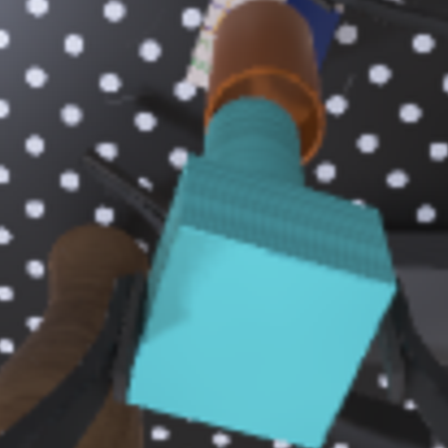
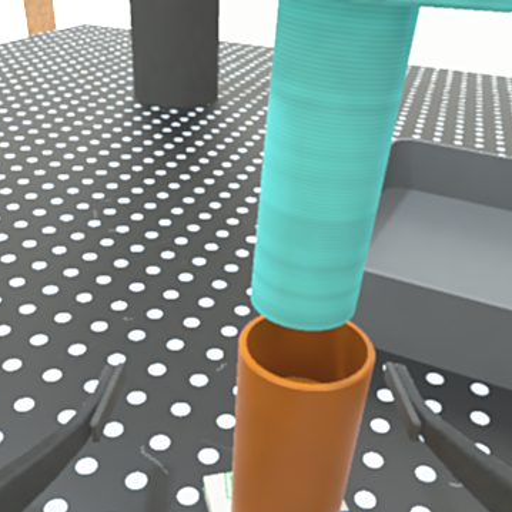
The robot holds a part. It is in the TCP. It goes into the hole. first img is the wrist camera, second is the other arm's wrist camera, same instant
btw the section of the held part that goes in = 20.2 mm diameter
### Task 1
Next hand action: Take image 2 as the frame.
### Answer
Shift the part 0.19 cm right and 0.21 cm to the near side. Then push it straight in.

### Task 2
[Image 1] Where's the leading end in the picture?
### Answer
(251,141)

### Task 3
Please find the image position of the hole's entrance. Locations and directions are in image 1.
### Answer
(264,124)

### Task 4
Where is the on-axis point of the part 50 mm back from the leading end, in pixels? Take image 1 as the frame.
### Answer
(253,258)

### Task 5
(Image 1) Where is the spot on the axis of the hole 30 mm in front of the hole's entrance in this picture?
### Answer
(266,186)

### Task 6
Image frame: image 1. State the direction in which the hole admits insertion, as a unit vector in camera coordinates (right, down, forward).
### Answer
[-0.01, -0.51, 0.86]

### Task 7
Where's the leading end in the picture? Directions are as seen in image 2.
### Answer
(302,300)

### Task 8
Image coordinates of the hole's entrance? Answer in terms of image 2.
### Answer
(306,344)

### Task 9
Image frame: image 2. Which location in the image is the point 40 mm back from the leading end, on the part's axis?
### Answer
(337,77)

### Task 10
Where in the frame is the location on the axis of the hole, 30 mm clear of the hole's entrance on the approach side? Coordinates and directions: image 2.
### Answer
(326,201)

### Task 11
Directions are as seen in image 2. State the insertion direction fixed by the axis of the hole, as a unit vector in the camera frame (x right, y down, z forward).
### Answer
[-0.06, 0.80, 0.59]

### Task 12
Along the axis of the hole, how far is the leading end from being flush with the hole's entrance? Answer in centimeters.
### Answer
0.88 cm

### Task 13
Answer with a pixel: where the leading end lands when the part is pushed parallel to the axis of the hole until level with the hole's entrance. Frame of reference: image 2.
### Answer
(298,337)

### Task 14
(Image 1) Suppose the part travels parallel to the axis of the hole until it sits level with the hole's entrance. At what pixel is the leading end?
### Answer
(252,124)

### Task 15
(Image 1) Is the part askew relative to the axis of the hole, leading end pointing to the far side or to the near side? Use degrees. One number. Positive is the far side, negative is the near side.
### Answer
1.4

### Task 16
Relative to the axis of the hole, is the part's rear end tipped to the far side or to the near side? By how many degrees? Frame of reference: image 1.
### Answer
near side, 1.4 degrees

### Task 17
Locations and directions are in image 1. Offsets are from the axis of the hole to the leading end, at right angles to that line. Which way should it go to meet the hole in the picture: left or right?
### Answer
Right

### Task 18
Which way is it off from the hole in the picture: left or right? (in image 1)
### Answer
Left
